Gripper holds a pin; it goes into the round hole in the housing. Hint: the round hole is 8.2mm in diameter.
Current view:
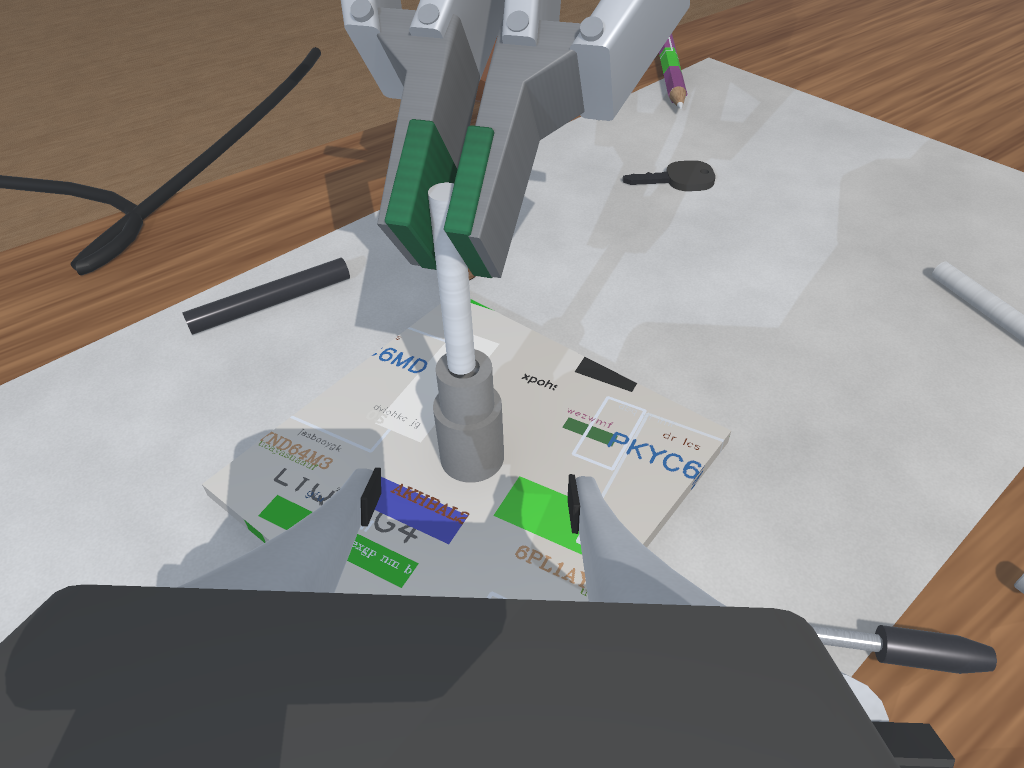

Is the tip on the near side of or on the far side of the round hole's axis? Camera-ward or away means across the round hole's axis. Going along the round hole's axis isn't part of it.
near side

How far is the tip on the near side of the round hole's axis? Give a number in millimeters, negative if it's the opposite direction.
+1.1

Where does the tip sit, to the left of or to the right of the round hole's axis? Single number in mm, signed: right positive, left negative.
-0.5
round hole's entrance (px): [463, 367]
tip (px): [461, 364]
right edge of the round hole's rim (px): [479, 365]
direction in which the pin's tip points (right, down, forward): [0.02, 0.70, 0.71]
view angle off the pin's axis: 46°
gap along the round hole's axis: 2.1 mm
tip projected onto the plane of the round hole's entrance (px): [462, 370]
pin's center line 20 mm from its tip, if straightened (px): [455, 303]
